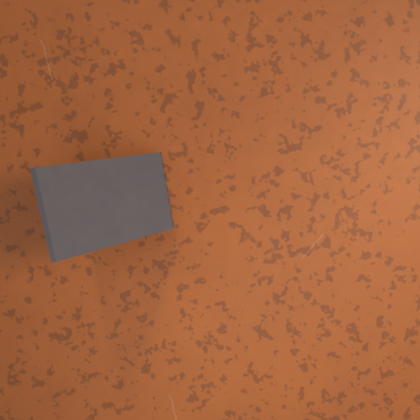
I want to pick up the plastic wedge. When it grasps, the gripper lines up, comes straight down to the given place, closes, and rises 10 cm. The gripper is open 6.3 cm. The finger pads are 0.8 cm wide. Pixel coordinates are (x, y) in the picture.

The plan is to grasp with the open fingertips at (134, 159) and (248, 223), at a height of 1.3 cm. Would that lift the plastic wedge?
No
